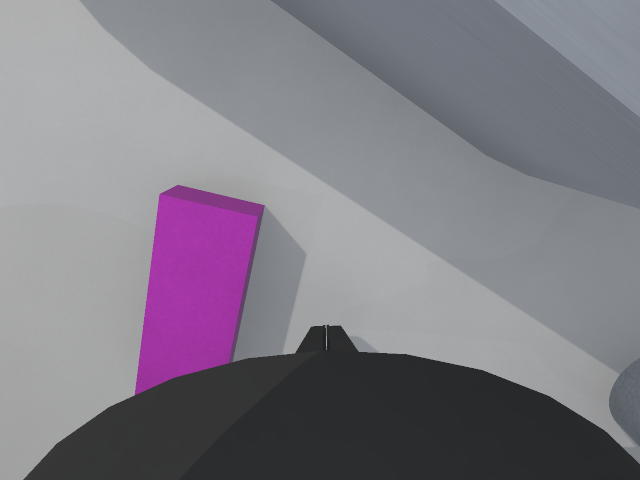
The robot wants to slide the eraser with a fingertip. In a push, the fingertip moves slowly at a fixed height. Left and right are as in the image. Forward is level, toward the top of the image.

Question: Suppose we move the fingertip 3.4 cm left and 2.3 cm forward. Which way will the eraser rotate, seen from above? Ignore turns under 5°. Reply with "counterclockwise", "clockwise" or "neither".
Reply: counterclockwise

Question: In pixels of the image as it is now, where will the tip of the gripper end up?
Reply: [187, 252]

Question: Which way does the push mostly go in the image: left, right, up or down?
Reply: left
